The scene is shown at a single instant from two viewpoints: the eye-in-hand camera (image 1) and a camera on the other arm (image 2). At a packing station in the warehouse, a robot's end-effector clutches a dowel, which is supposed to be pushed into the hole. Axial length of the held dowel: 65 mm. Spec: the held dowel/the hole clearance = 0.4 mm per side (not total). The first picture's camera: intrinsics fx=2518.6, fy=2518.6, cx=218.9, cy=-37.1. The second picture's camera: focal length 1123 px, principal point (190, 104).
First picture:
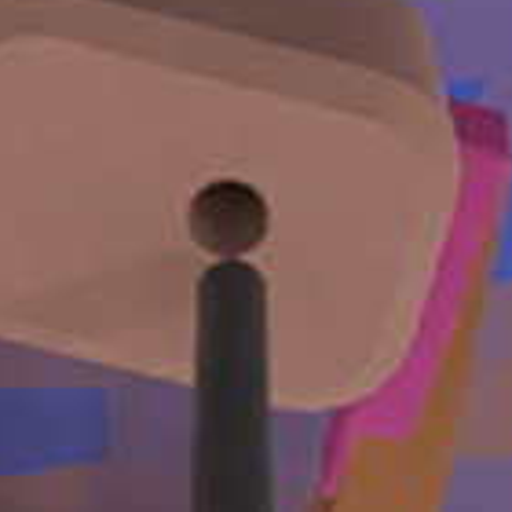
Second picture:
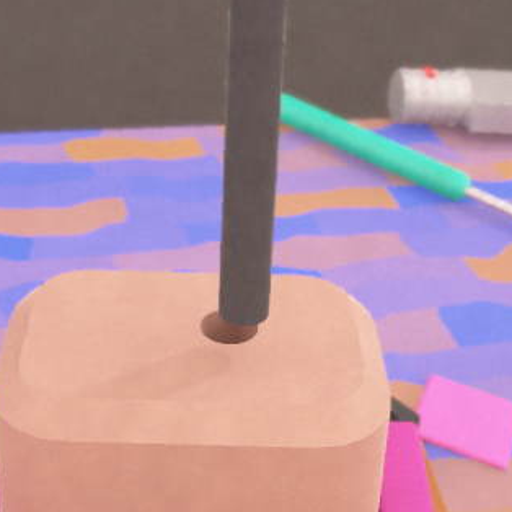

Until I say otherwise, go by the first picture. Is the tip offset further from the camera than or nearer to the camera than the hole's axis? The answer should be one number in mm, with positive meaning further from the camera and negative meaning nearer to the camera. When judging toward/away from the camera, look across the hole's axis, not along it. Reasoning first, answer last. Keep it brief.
The first picture: tip at (231, 291), hole at (228, 218)
The second picture: tip at (243, 311), hole at (229, 326)
Let g be the gap along the axis, d the offset away from the first picture's camera, and s the offset to the right in the first picture
s ≈ 0.2 mm
In the first picture it looks 4.6 mm out along the axis: 0.37 g + 0.93 d = 4.6
In the second picture it looks 1.4 mm out along the axis: 0.81 g - 0.56 d + 0.17 s = 1.4
Solving: g = 4.0 mm, d = 3.4 mm
Answer: 3.4

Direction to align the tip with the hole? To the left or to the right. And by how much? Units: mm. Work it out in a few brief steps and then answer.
Tip at (231, 291), hole at (228, 218)
Gap along the axis ≈ 4.0 mm
Pushed straight in, it lands at (231, 267)
Its miss has a component of 3.6 px to the right
Scale that way ≈ 15.47 px/mm
Offset = 3.6 / 15.47 = 0.2 mm
Answer: left, 0.2 mm

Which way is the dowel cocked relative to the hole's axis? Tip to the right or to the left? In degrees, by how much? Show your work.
Tip at (231, 291)
20 mm back along its center line: (231, 434)
If it were straight, that would be at (231, 434)
The difference has a component of 0.0 px to the right
At about 17.97 px/mm, that's 0.0 / 17.97 = 0.0 mm
Its rear end leans asin(0.0 / 20) = 0° that way
Answer: 0°
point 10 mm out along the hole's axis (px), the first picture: (228, 279)
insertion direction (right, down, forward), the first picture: [0.01, -0.27, 0.96]
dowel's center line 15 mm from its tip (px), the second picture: (250, 160)
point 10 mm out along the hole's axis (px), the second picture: (232, 233)
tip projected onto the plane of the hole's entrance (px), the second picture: (241, 347)
